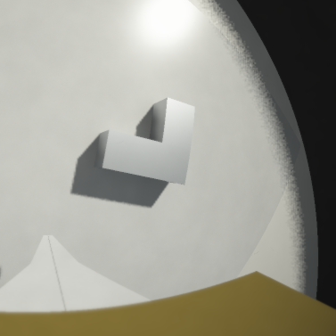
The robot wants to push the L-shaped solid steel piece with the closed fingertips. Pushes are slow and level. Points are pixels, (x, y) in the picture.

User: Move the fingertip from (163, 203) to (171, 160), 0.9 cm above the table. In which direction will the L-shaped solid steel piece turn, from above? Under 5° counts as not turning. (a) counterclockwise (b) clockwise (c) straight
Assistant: a
